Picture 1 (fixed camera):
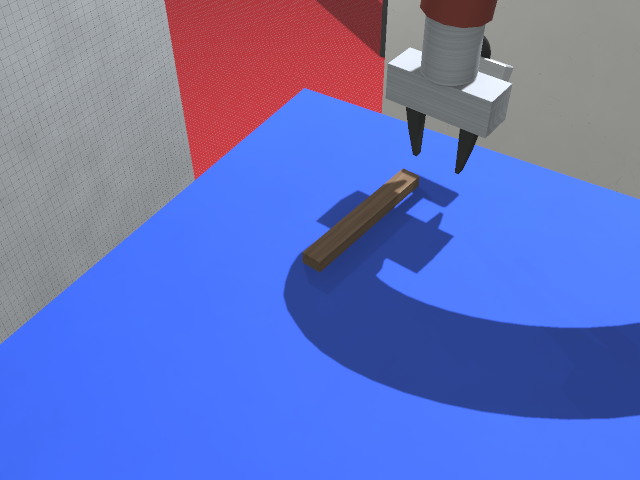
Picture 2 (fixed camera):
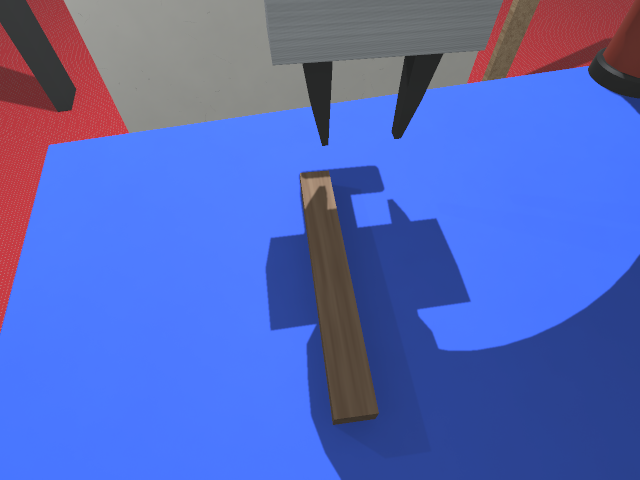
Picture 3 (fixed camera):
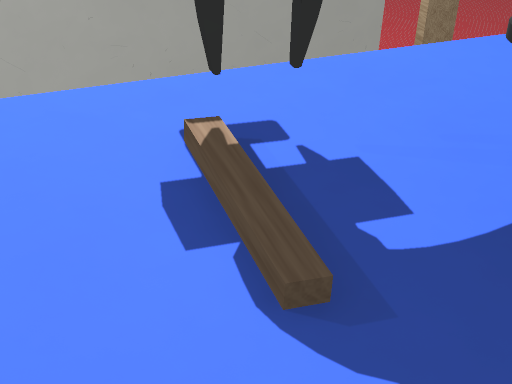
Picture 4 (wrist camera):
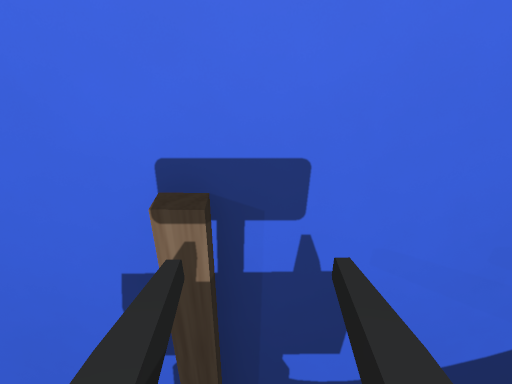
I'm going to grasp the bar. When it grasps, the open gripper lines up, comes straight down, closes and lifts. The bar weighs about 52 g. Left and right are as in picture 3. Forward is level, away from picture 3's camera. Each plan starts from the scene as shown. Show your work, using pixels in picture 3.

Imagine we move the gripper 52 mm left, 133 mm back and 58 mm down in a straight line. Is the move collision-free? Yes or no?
Path of the gripper's tip: (255, 69) to (161, 240)
Height above the table: 51 mm to -7 mm
After 91 mm, a finger hits the bar at (246, 154).
Answer: No

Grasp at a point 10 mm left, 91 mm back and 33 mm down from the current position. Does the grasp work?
Open fingertips: (193, 176) and (277, 165)
Their height above the table: 18 mm
Way in: clear.
Between the pads: nothing. They close 2 mm short of it.
Answer: No.

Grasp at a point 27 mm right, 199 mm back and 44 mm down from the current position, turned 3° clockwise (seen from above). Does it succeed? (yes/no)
Open fingertips: (253, 302) and (355, 286)
Their height above the table: 7 mm
Way in: clear.
The fingers overlap it by 9 mm from their tips.
Width at the pads: 25 mm
Once gripped, the pads press on it head-on.
Weight: about 52 g
Center of mass: (245, 196), 99 mm horizontally from the middle of where it's gripped
The pads can hold that.
Answer: yes

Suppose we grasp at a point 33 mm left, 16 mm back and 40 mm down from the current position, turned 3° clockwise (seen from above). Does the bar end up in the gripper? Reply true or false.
Open fingertips: (167, 132) and (243, 125)
Their height above the table: 11 mm
Way in: clear.
The fingers overlap it by 6 mm from their tips.
Width at the pads: 25 mm
Once gripped, the pads press on it head-on.
Weight: about 52 g
Center of mass: (245, 196), 93 mm horizontally from the middle of where it's gripped
The pads can hold that.
Answer: true
